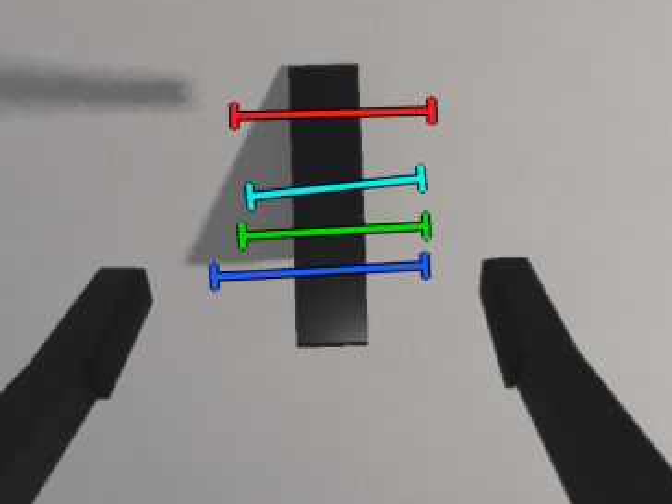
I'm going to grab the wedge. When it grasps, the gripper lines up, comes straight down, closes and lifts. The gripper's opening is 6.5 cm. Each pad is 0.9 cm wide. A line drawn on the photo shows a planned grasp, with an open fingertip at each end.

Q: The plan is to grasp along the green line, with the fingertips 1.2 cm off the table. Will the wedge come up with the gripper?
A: Yes
